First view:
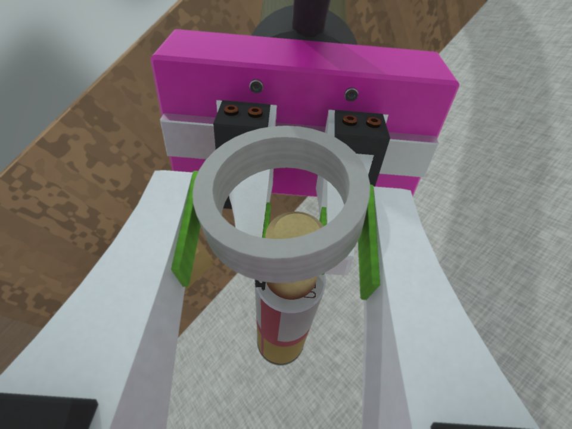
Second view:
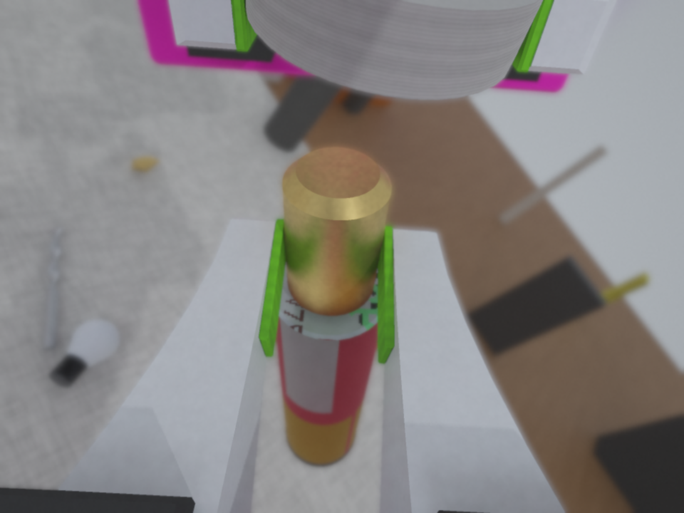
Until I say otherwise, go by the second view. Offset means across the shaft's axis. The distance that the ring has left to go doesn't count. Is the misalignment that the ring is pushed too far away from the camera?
Yes
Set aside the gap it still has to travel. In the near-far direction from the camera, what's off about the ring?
It's too far from the camera.
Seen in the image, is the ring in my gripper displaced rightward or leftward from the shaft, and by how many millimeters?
Rightward, 3.8 mm
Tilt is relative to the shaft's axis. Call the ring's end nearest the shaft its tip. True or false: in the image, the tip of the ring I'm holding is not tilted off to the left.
False
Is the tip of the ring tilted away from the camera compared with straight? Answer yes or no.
yes
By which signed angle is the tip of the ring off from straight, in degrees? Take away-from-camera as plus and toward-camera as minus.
+3.0°
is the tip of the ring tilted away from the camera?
yes
